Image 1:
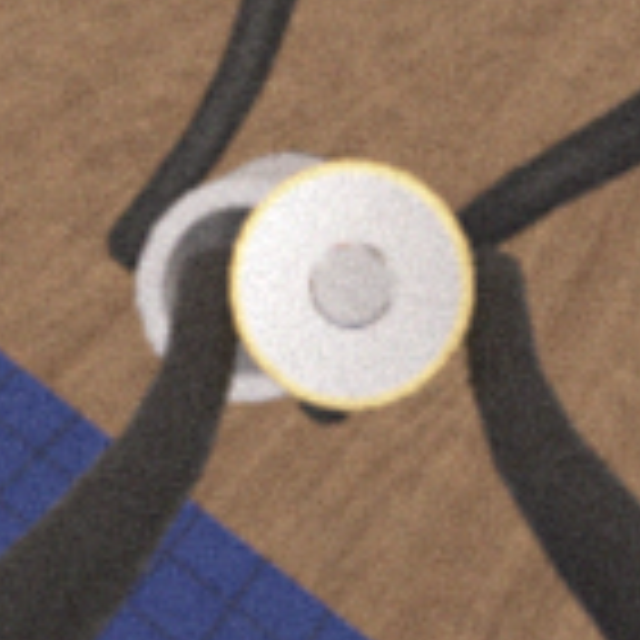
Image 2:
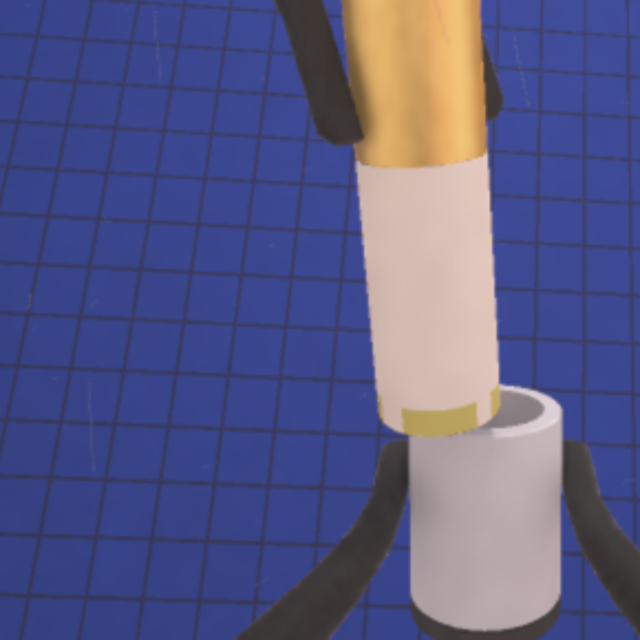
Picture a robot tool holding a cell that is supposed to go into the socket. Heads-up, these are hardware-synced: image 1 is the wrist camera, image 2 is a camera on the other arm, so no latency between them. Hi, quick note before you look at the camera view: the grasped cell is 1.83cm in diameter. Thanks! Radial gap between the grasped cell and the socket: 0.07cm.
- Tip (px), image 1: [352, 242]
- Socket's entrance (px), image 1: [243, 290]
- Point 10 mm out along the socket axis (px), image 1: [225, 306]
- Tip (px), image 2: [439, 407]
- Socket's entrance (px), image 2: [485, 407]
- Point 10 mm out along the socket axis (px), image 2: [485, 348]
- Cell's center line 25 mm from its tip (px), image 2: [428, 249]
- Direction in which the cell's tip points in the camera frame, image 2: [0.05, 0.97, 0.25]
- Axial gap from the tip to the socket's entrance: 4.5 mm
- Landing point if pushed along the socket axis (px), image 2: [439, 436]
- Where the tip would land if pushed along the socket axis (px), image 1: [357, 237]
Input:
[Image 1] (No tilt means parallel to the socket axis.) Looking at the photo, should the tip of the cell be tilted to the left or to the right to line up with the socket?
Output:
To the right.
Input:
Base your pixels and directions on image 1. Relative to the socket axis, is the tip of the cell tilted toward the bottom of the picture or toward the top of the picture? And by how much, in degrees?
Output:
Down, 6 degrees
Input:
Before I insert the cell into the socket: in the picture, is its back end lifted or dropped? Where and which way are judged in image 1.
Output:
Lifted
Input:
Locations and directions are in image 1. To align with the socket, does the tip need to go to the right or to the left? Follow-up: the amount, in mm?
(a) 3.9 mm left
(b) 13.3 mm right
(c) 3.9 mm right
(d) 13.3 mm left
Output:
d
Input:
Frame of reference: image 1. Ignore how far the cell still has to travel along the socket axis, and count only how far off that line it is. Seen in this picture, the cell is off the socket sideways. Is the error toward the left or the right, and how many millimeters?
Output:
Toward the right, 13.3 mm
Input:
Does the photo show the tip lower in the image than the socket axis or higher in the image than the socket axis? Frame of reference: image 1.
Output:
Higher
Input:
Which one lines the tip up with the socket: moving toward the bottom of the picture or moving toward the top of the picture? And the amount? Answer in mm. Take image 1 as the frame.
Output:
Down, 6.4 mm
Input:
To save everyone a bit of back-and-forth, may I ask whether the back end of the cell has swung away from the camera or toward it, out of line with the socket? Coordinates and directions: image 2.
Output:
Toward
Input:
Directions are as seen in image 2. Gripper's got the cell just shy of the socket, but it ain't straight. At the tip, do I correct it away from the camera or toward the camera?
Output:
Toward
